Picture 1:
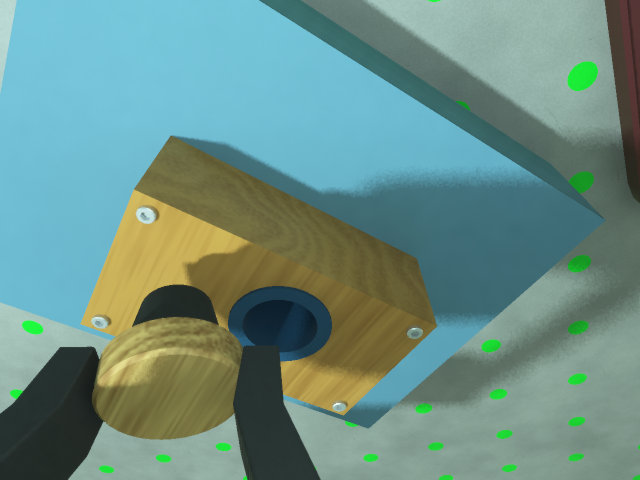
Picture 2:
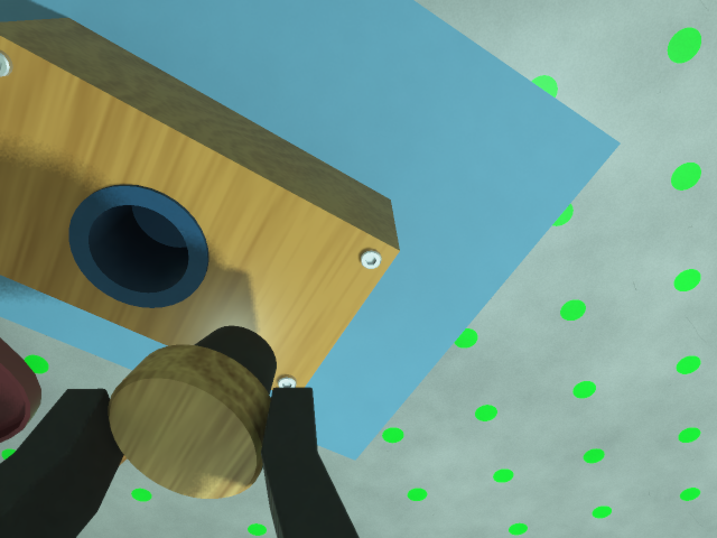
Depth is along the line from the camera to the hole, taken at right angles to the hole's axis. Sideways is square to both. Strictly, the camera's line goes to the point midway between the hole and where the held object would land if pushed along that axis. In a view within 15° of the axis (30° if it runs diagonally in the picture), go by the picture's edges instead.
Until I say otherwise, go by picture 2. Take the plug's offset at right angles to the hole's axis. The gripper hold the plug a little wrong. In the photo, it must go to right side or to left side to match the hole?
Left side
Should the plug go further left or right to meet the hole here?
left
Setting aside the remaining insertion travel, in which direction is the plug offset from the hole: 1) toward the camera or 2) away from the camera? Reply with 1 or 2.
2
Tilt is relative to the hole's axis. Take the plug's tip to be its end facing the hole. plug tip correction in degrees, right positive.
-12
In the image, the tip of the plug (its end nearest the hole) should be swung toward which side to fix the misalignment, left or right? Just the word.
left
